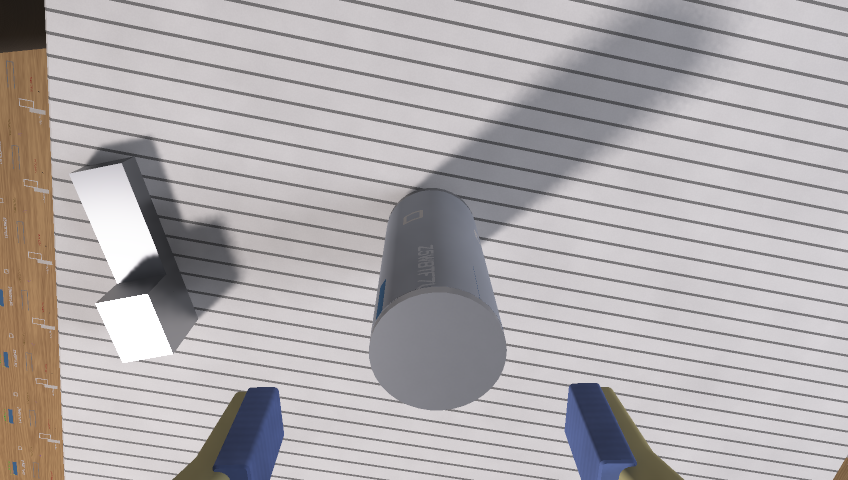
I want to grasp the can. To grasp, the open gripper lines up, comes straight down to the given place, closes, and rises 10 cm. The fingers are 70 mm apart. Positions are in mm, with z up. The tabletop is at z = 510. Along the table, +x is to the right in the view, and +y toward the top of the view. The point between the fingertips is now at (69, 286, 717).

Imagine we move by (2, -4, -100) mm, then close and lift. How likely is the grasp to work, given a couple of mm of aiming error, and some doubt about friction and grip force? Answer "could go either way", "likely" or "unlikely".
unlikely
